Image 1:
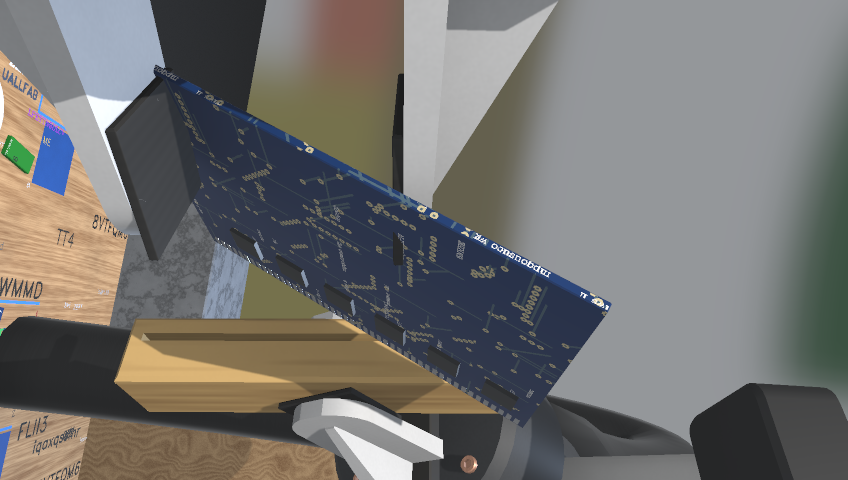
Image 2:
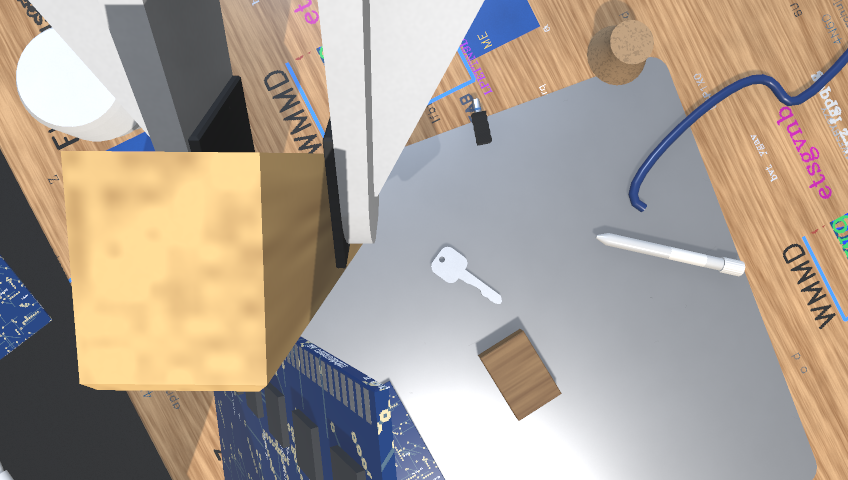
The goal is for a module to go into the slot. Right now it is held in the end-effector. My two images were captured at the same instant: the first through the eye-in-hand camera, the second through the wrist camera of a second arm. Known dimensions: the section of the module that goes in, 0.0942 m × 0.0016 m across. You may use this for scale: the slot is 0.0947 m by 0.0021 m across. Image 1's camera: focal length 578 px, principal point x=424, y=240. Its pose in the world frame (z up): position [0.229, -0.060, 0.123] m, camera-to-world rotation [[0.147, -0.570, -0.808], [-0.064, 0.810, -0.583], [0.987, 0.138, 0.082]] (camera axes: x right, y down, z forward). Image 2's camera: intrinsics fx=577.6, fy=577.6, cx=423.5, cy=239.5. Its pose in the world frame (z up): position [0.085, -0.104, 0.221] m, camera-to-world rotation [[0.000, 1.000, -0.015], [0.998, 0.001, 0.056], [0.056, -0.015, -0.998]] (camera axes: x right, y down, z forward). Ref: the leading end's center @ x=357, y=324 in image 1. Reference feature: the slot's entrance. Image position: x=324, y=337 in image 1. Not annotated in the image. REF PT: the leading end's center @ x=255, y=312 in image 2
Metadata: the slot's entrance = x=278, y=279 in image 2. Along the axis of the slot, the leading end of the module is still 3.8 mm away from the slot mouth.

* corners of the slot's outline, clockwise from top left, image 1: x=150, y=333, x=501, y=334, x=501, y=341, x=148, y=340
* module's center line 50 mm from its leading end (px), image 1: x=336, y=217
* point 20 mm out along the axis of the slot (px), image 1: x=311, y=298
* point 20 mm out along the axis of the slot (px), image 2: x=281, y=383
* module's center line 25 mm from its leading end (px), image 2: x=271, y=453
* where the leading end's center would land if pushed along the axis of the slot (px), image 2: x=254, y=290
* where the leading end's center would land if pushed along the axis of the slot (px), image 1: x=359, y=331

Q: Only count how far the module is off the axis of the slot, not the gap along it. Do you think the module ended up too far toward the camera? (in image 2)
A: Yes

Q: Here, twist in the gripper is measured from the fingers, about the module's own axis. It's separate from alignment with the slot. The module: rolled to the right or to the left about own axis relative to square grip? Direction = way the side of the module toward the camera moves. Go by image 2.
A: right

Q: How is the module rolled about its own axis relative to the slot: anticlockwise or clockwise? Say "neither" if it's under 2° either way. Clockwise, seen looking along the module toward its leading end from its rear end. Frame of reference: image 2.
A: clockwise

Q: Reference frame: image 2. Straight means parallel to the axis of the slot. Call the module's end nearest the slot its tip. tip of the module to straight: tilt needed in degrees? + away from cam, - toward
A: -3°

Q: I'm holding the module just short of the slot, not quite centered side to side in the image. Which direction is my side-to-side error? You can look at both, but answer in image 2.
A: Leftward.

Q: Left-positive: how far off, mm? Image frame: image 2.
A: 4.0 mm

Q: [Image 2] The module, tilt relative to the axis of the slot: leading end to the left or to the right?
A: left

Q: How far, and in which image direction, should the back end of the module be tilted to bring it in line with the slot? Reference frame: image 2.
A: 4° to the left
